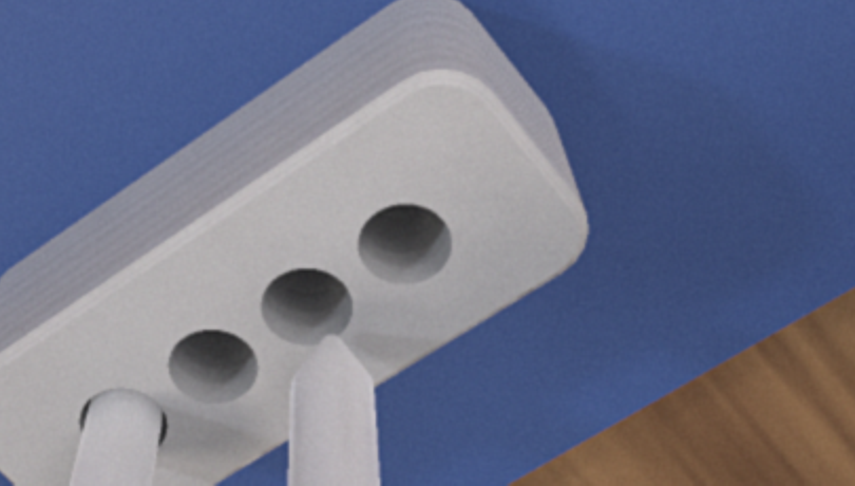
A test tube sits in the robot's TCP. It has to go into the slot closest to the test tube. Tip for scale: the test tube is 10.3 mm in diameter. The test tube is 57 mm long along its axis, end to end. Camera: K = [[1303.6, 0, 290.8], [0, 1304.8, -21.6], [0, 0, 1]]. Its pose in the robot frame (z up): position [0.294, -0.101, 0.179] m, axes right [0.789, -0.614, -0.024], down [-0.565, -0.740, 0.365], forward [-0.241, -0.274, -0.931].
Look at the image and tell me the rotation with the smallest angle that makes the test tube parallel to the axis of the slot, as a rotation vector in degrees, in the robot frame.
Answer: [-1, 0, 0]
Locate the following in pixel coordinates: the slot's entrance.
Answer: (306, 307)
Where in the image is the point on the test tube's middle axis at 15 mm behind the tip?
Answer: (332, 421)
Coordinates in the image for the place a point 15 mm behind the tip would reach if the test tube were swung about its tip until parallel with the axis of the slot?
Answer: (332, 420)
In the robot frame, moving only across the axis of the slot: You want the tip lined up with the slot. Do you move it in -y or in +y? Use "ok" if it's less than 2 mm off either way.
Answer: +y
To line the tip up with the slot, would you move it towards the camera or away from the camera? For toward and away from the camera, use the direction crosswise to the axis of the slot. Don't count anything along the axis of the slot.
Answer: Towards
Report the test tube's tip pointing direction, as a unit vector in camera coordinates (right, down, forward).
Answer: [0.02, -0.37, 0.93]
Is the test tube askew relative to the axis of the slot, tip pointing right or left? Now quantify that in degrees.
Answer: 0.4° left
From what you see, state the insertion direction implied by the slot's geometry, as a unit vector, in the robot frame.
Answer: [0.00, 0.00, -1.00]
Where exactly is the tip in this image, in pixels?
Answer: (331, 342)
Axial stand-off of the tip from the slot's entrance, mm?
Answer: 2.6 mm
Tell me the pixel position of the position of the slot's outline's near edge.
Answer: (306, 268)
